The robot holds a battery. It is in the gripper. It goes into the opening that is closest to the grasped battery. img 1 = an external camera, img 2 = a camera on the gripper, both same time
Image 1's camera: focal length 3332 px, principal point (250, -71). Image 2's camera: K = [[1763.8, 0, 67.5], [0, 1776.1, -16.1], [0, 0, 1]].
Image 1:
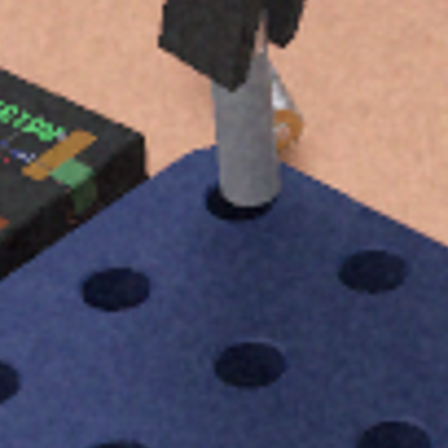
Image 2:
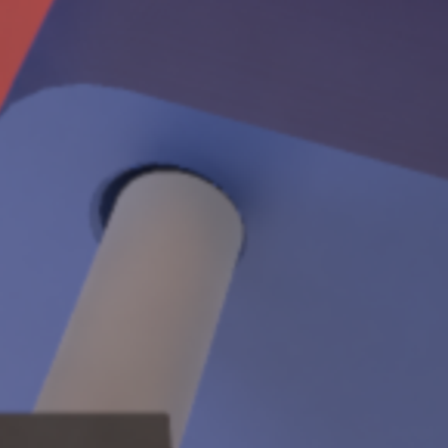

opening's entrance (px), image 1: (239, 198)
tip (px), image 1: (250, 189)
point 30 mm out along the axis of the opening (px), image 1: (229, 59)
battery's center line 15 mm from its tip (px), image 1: (244, 120)
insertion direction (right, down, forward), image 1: [0.05, 0.83, 0.55]
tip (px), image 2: (179, 220)
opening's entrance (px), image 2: (166, 227)
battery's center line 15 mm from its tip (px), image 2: (134, 350)
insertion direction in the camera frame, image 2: [0.25, -0.53, 0.81]
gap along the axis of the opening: 1 mm
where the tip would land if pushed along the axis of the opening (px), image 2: (182, 211)
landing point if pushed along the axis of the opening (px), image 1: (251, 194)
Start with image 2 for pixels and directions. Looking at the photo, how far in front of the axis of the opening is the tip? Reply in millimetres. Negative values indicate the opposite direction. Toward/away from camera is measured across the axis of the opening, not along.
+2
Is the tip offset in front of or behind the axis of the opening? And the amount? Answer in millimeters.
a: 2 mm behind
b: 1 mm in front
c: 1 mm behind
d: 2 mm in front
d
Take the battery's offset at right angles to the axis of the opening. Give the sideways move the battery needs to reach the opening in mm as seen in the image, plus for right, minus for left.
-1 mm
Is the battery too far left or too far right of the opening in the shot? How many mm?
Right, 1 mm
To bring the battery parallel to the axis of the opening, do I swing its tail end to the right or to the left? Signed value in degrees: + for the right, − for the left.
+1
